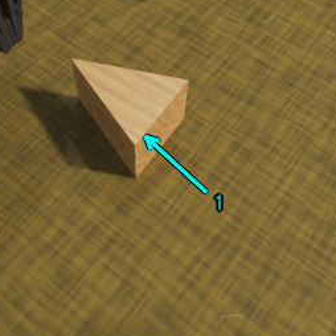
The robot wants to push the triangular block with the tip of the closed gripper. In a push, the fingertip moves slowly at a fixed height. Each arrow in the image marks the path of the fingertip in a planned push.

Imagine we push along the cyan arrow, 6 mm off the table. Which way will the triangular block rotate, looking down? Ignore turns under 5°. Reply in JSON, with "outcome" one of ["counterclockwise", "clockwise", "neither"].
{"outcome": "neither"}
